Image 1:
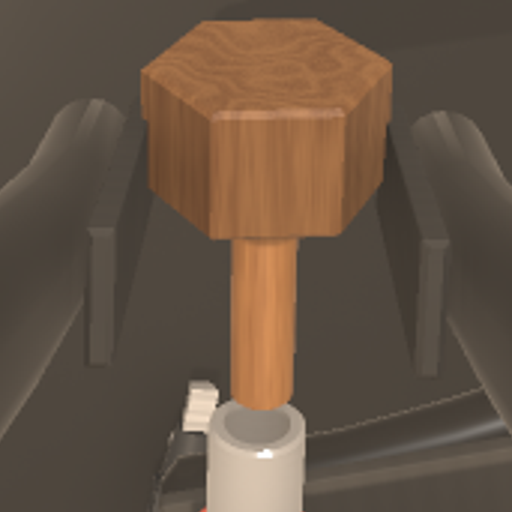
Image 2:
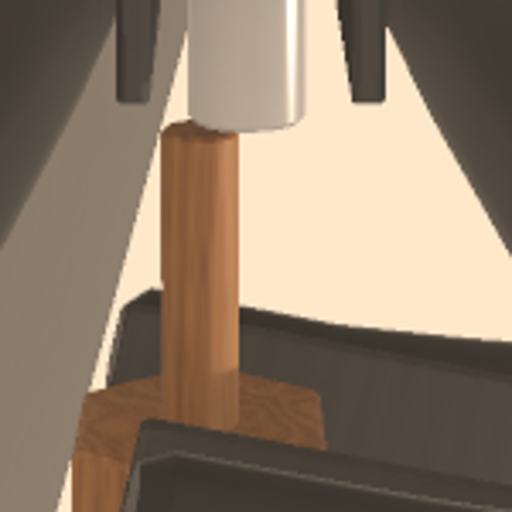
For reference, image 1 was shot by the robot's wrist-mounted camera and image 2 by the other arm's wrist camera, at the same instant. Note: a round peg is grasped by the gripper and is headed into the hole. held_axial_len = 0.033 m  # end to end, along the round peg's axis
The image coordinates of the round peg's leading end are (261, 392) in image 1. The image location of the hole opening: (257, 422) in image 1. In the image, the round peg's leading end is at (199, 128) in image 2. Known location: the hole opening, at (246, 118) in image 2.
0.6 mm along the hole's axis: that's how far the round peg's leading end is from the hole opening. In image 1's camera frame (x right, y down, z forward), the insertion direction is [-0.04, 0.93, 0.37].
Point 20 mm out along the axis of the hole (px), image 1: (265, 223)
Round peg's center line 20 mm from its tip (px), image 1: (265, 197)
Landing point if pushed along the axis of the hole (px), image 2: (199, 120)
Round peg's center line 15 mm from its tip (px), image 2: (200, 334)
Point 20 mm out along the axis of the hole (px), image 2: (245, 393)
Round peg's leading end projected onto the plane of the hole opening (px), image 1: (261, 397)
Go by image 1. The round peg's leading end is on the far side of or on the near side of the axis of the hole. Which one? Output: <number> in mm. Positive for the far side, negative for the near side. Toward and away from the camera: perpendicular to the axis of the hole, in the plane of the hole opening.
+3.5
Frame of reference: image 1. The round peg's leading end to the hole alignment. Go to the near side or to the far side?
Near side
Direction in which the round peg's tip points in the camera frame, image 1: [-0.02, 0.93, 0.38]
